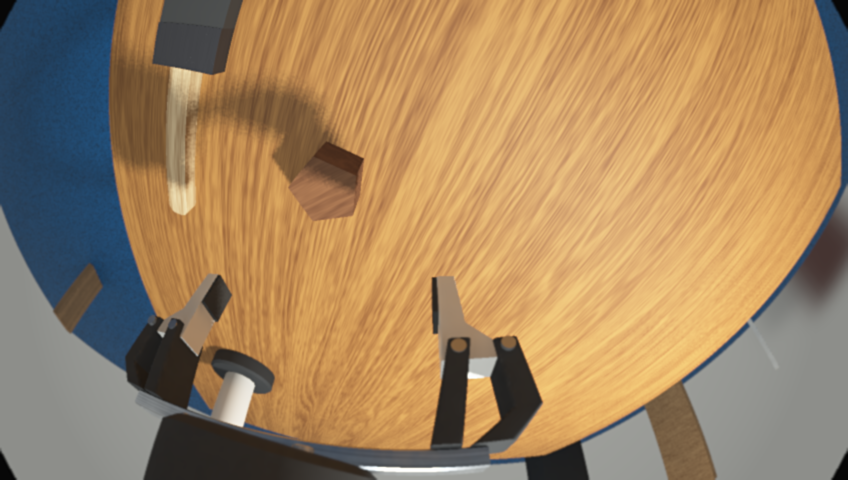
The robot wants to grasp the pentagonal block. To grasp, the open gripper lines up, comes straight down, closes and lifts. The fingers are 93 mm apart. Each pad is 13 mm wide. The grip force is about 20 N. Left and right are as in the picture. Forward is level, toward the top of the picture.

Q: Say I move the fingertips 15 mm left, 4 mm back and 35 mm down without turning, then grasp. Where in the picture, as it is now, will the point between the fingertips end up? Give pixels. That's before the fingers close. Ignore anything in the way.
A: (308, 242)

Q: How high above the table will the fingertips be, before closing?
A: 40 mm

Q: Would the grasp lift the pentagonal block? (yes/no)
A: no

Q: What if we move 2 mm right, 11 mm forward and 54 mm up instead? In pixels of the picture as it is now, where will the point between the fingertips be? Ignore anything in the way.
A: (271, 402)

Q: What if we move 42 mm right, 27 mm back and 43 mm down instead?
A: (420, 266)

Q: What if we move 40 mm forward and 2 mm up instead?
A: (287, 204)

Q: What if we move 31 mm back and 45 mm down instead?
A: (348, 270)

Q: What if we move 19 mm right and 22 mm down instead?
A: (367, 253)

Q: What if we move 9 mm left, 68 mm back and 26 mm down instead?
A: (340, 332)

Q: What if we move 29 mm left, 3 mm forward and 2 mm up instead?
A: (254, 284)

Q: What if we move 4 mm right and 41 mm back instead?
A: (344, 344)
